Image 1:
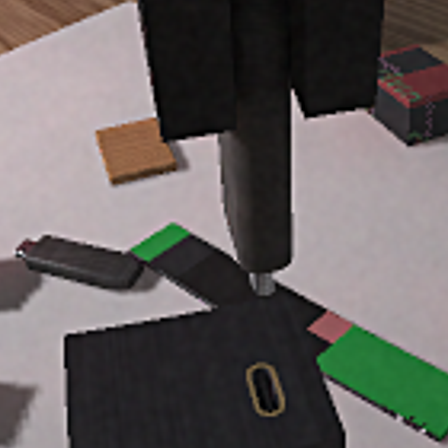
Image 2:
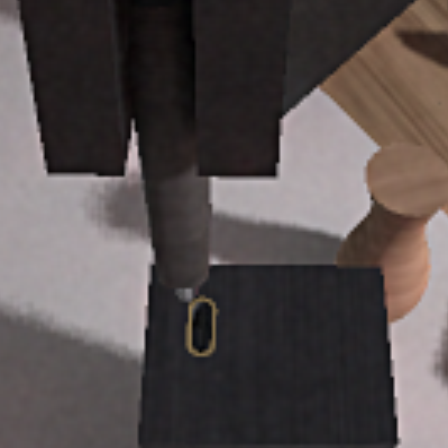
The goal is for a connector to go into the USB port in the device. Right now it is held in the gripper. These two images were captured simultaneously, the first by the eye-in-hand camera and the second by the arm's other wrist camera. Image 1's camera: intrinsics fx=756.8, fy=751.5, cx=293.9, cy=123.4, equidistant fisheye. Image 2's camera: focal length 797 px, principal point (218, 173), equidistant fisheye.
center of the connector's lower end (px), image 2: (188, 275)

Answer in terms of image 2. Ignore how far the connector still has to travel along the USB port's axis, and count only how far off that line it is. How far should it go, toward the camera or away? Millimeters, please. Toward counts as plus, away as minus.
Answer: -2.7 mm

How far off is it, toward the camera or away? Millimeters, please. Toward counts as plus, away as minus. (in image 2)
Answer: +2.7 mm
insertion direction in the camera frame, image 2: [0.00, 0.62, 0.79]
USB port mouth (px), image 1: (265, 389)
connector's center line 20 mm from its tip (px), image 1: (252, 150)

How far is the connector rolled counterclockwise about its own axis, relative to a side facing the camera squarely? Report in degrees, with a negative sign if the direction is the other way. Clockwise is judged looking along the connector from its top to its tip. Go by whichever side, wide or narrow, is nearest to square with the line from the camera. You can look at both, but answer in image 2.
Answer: -7.2
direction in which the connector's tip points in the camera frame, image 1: [0.00, 0.82, 0.57]
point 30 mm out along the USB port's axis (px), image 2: (196, 213)
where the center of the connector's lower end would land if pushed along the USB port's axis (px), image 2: (192, 342)
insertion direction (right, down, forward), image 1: [0.05, 0.86, 0.51]
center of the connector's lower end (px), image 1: (258, 274)
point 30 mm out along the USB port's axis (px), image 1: (246, 227)

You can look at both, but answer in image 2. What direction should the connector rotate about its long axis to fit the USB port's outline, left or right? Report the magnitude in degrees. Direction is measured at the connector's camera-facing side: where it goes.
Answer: 0.0 degrees

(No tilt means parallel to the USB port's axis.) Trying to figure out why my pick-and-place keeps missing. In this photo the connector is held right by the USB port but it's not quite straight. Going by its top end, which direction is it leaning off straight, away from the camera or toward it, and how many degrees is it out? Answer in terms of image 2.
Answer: Away from the camera, 4.7°

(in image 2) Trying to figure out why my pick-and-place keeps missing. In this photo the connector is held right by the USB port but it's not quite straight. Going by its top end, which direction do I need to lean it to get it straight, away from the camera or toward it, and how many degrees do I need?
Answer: Toward the camera, 4.7°
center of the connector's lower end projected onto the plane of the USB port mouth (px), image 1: (269, 373)
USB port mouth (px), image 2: (201, 326)

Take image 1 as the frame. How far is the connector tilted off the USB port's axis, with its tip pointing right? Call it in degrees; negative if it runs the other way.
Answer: -2.0

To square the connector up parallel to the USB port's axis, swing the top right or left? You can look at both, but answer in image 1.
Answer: left
